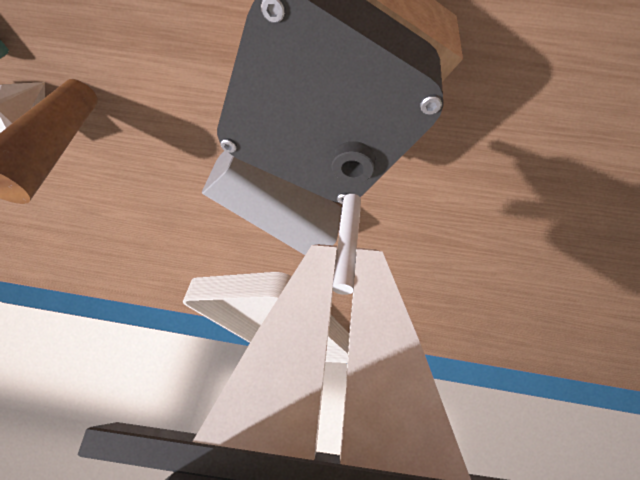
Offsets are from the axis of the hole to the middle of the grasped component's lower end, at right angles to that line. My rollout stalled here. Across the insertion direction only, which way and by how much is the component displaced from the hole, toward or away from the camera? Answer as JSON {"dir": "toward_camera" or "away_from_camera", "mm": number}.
{"dir": "away_from_camera", "mm": 3.0}

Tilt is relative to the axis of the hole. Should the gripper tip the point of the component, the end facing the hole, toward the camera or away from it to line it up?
Toward the camera

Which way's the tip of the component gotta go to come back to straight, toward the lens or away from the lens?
Toward

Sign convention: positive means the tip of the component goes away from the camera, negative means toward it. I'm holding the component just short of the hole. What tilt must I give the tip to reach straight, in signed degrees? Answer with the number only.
-3.5

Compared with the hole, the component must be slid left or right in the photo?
Left
